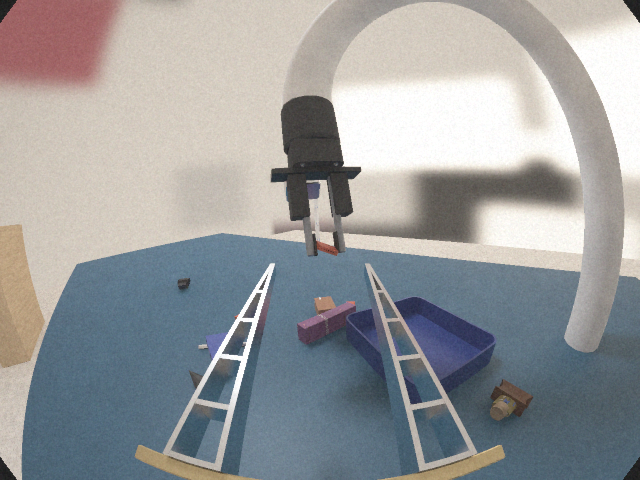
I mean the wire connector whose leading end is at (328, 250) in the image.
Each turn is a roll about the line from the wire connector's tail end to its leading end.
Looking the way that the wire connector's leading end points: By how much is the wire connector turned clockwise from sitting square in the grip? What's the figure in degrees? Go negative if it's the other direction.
-24.9

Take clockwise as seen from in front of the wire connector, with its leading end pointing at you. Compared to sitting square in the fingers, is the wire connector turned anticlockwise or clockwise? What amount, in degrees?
clockwise, 24.9°
